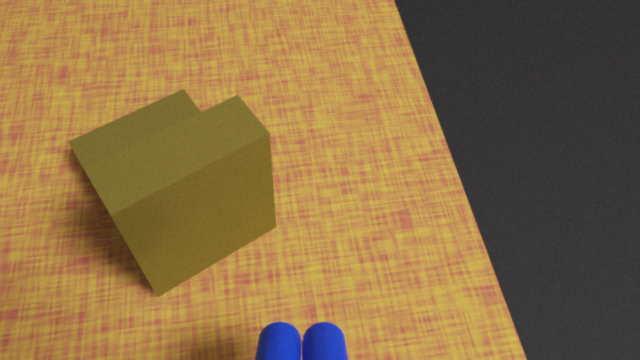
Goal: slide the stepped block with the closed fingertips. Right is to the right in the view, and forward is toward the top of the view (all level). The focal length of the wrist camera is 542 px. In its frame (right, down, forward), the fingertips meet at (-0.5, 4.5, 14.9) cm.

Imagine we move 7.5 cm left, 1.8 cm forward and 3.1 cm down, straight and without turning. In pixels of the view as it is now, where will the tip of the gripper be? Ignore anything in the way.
(81, 315)

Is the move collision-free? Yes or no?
Yes
